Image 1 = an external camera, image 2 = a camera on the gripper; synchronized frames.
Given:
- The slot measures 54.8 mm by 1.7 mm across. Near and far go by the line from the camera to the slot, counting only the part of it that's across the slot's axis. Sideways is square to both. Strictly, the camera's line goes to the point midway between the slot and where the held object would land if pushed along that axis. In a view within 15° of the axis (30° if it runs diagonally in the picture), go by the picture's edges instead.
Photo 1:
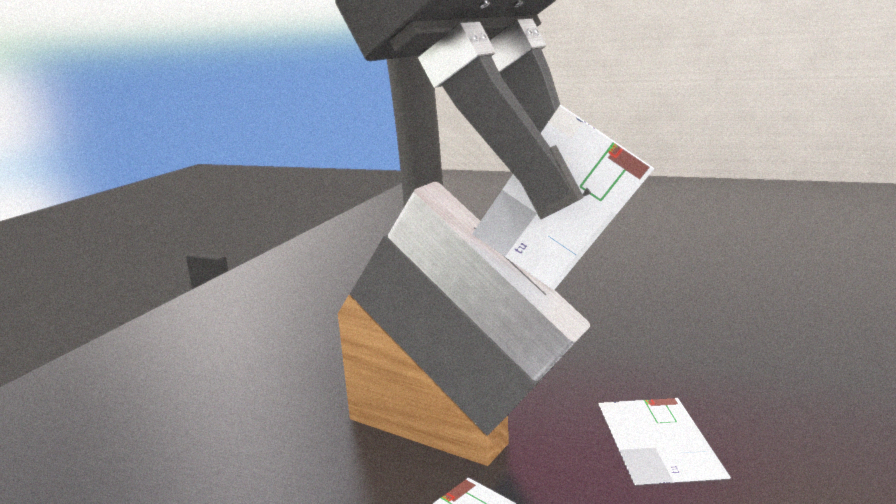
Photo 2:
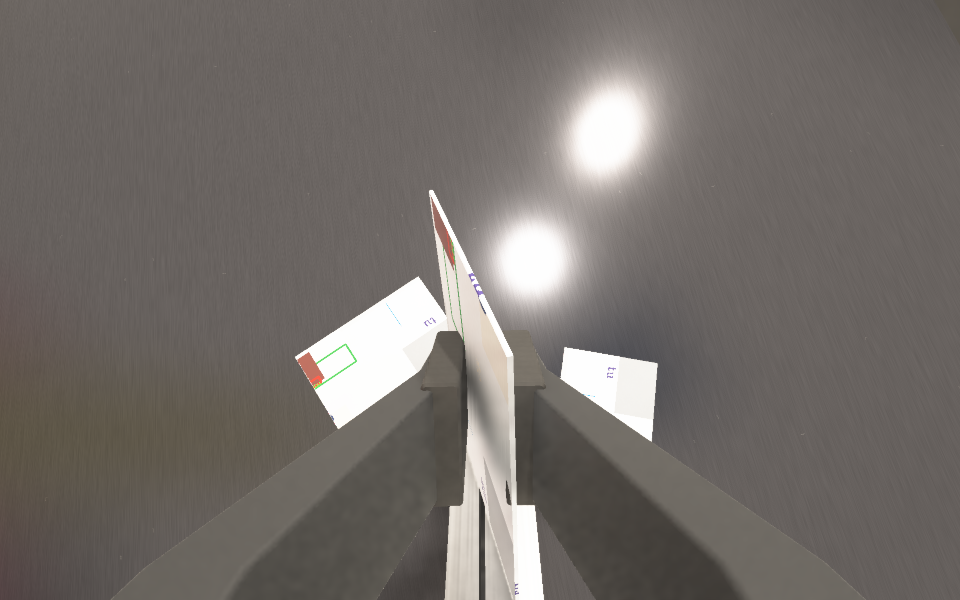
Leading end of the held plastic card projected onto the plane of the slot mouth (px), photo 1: (511,264)

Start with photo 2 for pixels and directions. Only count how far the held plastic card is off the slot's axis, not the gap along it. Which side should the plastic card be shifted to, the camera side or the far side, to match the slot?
The camera side, 2 mm.

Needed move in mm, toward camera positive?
2 mm
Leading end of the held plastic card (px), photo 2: (486,504)
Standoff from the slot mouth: 2 mm

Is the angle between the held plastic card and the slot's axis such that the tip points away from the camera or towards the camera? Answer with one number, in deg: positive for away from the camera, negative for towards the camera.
1.0

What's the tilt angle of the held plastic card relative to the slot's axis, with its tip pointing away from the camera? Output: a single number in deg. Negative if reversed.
1.0
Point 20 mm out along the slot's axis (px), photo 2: (480,475)
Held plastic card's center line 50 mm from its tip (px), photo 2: (474,389)
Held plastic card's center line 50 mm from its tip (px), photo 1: (564,193)

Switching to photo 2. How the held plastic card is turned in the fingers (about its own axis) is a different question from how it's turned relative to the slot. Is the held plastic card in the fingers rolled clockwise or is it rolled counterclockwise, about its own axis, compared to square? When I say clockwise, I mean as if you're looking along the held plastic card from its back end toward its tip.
Counterclockwise
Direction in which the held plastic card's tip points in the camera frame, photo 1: [-0.47, 0.70, 0.53]
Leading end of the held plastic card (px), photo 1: (512,261)
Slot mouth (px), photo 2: (481,515)
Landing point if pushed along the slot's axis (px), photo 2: (486,508)

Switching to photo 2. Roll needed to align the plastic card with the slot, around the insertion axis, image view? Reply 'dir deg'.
cw 15.8

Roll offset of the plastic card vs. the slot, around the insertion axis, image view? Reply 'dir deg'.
ccw 15.8
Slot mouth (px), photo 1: (509,260)
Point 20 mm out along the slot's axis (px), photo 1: (528,235)
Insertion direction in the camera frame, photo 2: [0.01, 0.79, 0.61]

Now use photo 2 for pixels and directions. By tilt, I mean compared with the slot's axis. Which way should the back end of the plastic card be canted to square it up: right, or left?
It should be canted right.

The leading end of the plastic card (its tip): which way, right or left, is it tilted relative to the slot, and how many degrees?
Right, 2.6°

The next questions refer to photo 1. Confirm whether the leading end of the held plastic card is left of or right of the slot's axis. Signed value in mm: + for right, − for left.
2

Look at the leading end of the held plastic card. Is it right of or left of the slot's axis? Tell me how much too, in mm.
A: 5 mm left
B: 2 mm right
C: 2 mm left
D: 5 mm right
B
